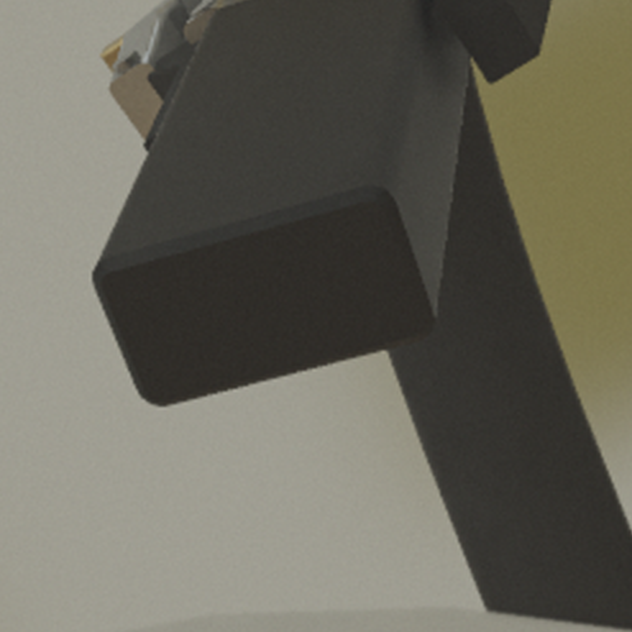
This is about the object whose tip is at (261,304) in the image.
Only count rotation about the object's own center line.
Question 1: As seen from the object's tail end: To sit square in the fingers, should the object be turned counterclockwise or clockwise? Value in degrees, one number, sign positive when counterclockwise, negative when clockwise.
-16
